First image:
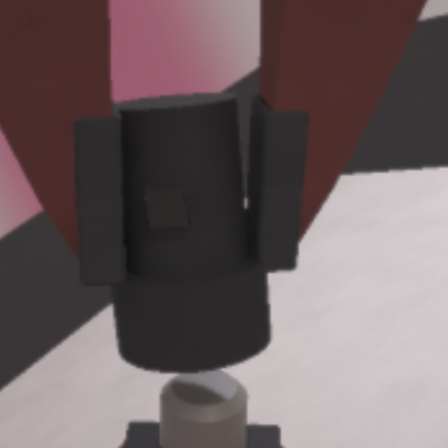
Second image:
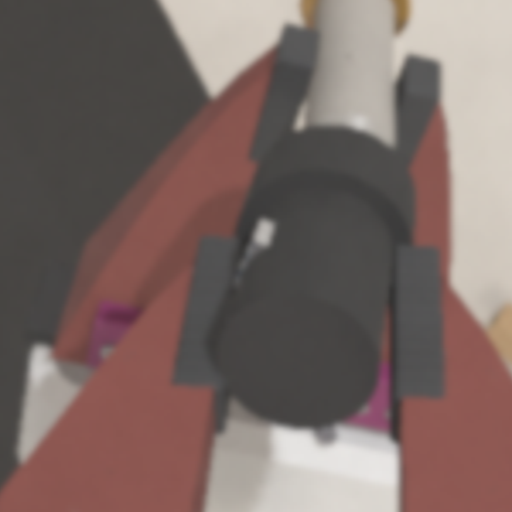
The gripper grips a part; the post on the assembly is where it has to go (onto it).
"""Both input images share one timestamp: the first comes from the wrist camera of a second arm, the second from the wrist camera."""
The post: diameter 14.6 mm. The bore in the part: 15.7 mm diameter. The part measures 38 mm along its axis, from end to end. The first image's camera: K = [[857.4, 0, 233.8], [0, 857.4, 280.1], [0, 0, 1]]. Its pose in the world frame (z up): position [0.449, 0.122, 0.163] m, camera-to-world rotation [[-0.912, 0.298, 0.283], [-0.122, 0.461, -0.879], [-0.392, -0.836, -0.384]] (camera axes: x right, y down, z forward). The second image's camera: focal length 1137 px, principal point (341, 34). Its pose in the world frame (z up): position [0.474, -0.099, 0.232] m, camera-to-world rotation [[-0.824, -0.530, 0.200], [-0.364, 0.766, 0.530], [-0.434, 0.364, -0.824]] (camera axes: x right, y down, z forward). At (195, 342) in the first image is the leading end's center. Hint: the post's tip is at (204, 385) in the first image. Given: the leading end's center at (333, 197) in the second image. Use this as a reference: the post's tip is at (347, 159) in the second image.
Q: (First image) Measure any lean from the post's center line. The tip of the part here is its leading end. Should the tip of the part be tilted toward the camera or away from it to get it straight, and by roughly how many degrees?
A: Away from the camera, 11°
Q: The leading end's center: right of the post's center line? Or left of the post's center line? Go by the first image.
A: Left
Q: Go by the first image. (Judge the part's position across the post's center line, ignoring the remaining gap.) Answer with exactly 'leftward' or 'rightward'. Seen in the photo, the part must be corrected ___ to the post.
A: rightward
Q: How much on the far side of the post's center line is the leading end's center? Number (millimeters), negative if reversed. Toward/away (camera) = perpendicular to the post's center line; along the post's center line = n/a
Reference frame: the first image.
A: -0.5
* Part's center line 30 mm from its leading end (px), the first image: (177, 155)
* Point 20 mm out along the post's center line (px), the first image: (206, 278)
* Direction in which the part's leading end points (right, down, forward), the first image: [0.08, 0.95, 0.30]
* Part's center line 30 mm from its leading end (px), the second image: (307, 322)
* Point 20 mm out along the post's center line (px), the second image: (342, 253)
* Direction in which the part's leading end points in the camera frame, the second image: [0.10, -0.37, 0.92]
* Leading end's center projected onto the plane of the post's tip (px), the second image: (336, 159)
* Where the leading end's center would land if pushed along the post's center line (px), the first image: (194, 387)
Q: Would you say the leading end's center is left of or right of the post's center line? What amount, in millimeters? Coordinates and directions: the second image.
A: Left, 1.7 mm
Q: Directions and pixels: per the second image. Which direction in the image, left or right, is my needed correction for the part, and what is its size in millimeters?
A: Right, 1.7 mm
